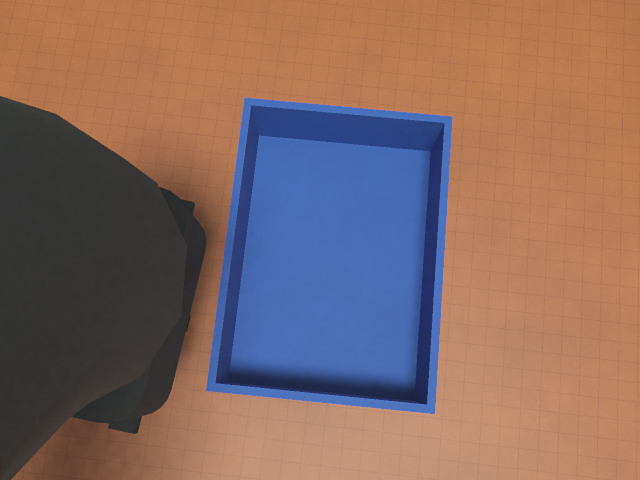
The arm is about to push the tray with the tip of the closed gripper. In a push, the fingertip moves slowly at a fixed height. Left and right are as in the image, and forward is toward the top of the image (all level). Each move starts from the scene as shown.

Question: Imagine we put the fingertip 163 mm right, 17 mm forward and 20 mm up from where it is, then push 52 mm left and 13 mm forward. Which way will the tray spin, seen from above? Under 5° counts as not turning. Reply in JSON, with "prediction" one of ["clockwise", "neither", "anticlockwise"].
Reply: {"prediction": "neither"}

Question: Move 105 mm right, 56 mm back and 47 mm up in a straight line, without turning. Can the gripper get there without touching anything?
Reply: No

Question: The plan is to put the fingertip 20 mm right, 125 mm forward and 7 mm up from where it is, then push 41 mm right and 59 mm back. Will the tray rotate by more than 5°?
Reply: Yes

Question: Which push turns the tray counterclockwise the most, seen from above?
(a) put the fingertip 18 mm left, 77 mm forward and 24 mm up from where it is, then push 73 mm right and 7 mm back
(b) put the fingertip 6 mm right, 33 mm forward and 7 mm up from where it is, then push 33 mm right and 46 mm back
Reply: (b)

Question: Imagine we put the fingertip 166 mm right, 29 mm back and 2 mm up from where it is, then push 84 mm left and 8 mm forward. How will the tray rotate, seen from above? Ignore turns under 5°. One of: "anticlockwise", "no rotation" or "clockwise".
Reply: clockwise

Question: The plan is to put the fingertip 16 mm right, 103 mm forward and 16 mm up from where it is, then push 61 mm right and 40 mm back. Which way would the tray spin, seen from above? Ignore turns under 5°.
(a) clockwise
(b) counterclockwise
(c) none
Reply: a

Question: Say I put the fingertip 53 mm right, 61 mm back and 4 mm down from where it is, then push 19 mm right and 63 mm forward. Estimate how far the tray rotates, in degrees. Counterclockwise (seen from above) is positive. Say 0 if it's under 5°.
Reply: 0

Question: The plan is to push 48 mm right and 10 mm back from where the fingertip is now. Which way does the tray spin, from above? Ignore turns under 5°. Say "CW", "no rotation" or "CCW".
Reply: CCW

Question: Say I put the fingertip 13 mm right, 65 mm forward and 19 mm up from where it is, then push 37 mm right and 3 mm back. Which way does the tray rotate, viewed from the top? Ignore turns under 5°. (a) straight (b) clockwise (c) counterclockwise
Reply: b

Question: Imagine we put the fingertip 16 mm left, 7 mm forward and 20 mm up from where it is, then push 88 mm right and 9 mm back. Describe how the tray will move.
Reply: It slides, and turns counterclockwise by about 25° (seen from above).
